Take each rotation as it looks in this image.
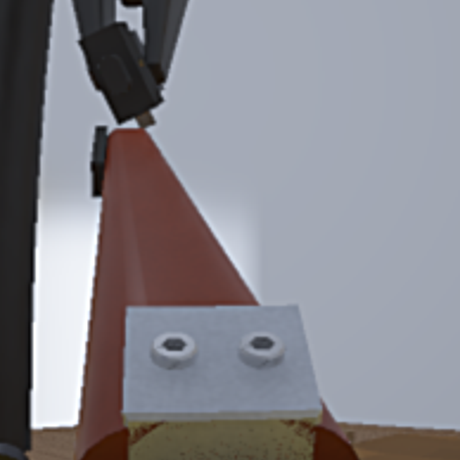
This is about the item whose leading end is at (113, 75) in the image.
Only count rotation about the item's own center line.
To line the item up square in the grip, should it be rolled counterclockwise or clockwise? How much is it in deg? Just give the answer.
clockwise, 19°
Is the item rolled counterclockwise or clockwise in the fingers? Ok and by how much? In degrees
counterclockwise, 19°
